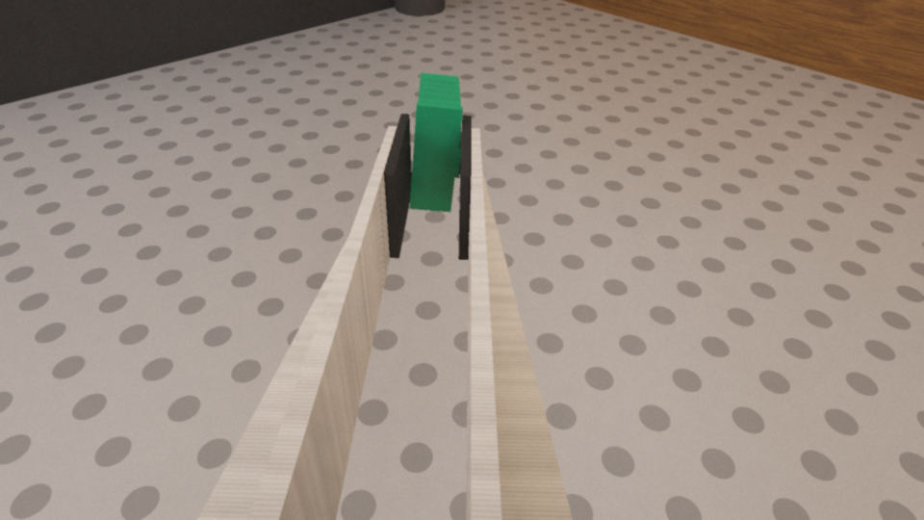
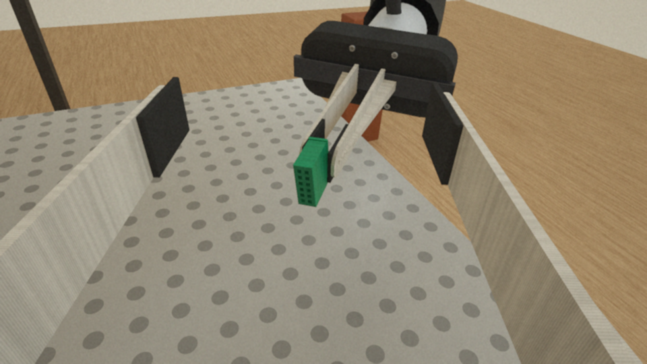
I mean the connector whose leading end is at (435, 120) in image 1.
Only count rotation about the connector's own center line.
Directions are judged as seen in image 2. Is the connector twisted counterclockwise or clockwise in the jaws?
counterclockwise
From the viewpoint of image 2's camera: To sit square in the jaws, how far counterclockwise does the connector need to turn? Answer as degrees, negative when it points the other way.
-5
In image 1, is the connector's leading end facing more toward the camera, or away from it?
away
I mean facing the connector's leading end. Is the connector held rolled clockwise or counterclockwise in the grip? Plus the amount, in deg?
counterclockwise, 5°
